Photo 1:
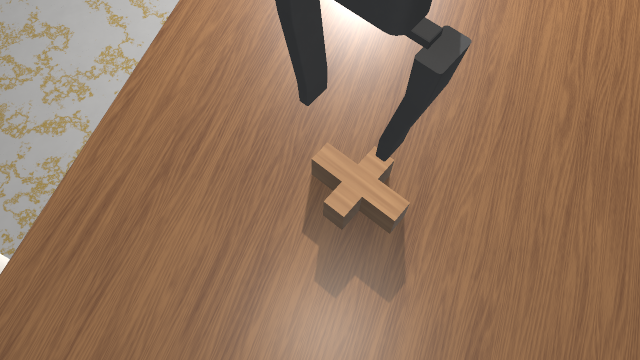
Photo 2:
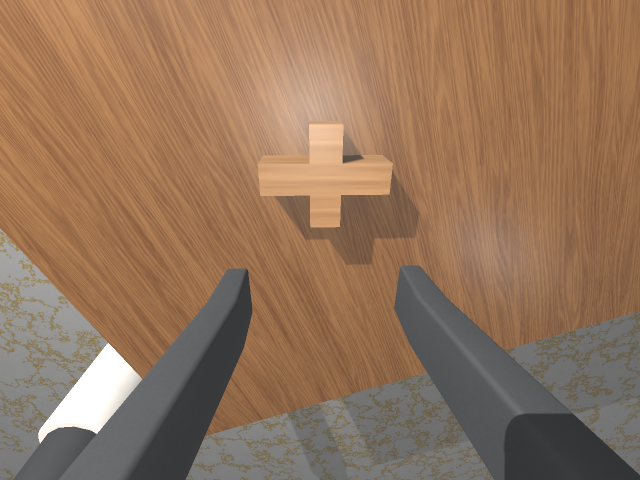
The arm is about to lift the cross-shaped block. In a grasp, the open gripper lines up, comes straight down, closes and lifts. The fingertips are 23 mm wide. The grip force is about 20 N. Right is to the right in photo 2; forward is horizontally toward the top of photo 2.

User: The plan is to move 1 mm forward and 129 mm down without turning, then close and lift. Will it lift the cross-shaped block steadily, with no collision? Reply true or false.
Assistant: false

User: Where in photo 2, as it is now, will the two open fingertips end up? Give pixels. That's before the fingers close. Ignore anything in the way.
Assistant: (276, 195) and (352, 195)

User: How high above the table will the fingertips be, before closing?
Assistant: 19 mm

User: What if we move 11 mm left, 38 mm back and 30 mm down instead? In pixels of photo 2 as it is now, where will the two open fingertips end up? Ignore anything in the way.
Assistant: (246, 315) and (356, 313)

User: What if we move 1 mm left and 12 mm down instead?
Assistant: (252, 275) and (387, 273)

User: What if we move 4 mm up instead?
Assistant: (249, 297) and (399, 293)

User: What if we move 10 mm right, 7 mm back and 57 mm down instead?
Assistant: (283, 244) and (385, 242)

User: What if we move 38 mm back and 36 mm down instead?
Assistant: (267, 308) and (372, 305)

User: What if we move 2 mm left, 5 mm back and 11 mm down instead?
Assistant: (250, 287) and (384, 284)

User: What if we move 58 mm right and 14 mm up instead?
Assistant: (396, 308) and (551, 304)
